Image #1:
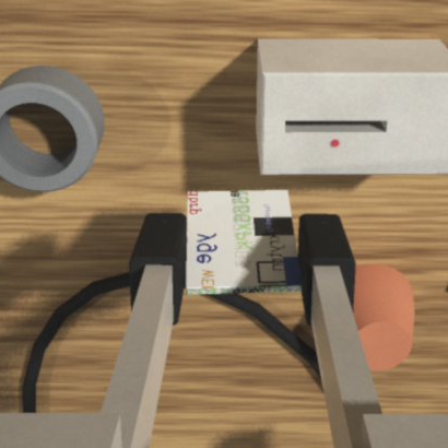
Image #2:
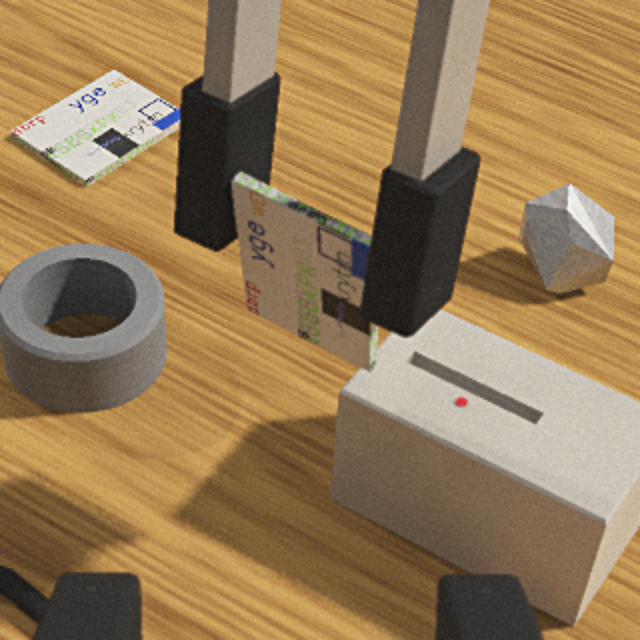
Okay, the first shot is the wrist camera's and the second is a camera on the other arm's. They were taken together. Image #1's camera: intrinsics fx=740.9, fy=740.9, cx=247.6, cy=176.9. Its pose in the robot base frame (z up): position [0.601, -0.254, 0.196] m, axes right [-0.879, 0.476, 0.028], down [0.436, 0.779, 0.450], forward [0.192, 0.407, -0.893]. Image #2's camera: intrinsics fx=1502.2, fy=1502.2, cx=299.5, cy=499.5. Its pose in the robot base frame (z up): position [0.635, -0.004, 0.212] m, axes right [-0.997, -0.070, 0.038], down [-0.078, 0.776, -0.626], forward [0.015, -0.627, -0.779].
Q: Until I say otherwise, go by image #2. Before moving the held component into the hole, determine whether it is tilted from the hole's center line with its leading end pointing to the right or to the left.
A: right
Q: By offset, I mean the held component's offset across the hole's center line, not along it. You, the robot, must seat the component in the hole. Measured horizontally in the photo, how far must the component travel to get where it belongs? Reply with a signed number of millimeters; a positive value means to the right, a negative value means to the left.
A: +28 mm
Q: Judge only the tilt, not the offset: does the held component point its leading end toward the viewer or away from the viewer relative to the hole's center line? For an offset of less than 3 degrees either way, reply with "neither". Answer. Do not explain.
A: away
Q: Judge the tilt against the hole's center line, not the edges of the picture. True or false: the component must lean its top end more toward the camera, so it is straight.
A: False
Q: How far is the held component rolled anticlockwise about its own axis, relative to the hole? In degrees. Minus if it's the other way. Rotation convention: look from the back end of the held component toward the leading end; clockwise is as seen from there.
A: 0
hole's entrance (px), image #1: [336, 126]
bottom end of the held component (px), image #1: [237, 193]
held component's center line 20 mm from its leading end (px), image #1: [241, 250]
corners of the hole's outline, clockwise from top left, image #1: [285, 120], [387, 120], [386, 132], [285, 132]
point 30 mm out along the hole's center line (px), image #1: [355, 182]
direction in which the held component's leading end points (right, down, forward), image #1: [-0.05, -0.61, 0.79]
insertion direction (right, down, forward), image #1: [-0.03, -0.45, 0.89]
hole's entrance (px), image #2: [474, 387]
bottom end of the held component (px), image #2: [311, 336]
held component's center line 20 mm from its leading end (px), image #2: [306, 260]
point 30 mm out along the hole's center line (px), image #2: [499, 252]
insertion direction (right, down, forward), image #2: [-0.04, 0.63, 0.78]
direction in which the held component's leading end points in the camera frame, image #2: [0.04, 0.48, 0.87]
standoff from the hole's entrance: 9 mm
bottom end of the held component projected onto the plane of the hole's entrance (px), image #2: [308, 375]
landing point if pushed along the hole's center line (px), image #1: [237, 176]
